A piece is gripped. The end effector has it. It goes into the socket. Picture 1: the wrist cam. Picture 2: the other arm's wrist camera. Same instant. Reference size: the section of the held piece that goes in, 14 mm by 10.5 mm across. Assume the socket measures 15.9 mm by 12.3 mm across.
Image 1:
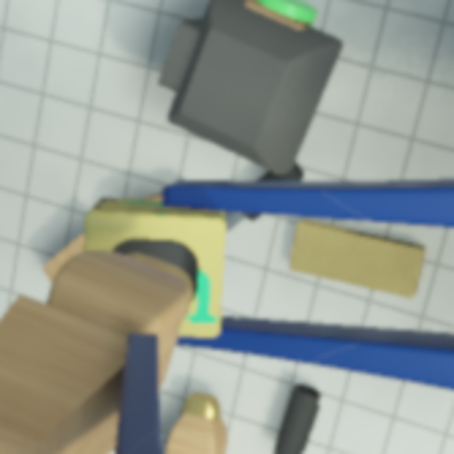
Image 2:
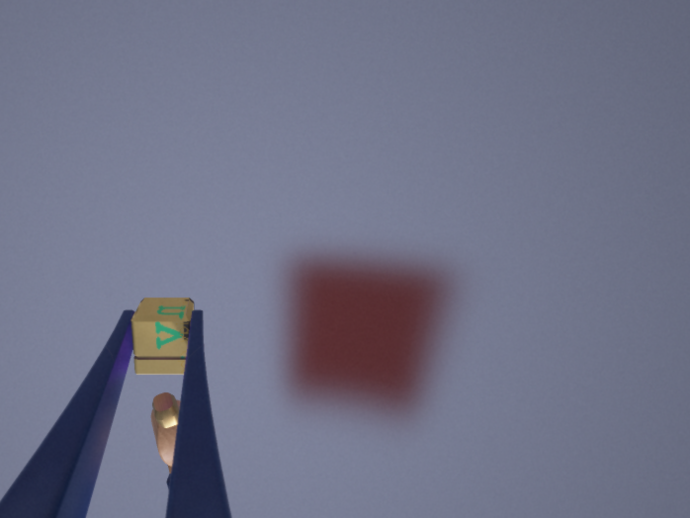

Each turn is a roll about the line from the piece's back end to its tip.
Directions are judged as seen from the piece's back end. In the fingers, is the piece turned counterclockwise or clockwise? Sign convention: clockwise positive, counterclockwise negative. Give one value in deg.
16

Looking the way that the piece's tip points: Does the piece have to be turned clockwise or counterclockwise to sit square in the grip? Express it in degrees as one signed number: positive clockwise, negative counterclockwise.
-16

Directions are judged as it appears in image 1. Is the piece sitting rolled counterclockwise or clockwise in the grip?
clockwise
